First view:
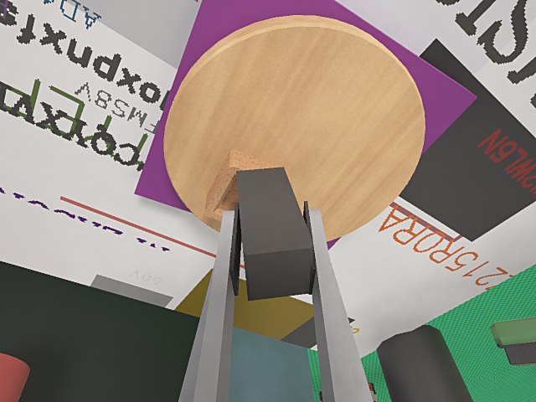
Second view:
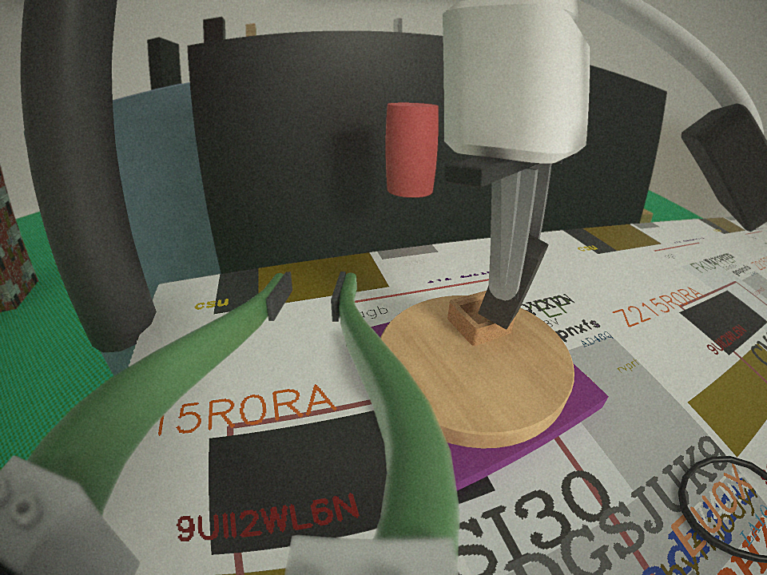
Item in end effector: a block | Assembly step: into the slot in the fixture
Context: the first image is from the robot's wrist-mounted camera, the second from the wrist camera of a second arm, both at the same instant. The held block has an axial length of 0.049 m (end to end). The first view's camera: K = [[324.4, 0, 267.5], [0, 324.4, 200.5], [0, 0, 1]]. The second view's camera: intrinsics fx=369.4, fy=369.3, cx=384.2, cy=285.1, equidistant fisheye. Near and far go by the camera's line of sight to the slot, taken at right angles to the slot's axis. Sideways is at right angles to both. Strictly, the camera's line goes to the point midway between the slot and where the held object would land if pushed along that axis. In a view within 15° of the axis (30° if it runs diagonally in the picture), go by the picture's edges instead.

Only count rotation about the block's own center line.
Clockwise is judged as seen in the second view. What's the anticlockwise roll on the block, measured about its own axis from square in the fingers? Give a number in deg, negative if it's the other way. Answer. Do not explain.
1

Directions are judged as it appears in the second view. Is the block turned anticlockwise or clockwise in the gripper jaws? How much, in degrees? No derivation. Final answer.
Anticlockwise, 1°

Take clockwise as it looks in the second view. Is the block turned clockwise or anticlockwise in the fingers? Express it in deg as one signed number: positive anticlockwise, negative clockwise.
1

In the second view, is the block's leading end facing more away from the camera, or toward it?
Away
